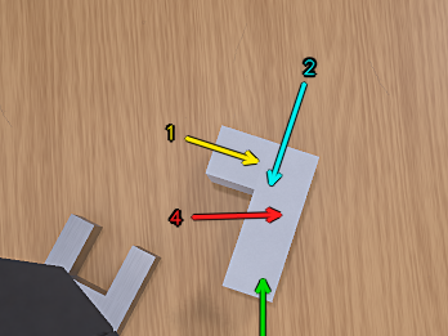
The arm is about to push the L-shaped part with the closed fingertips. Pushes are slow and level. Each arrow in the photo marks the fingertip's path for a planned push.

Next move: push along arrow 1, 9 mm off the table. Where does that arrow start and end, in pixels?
From (187, 138) to (255, 161)

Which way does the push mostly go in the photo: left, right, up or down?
right

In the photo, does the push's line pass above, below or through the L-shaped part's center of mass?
Above it

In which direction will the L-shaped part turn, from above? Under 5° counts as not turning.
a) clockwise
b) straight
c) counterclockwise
a
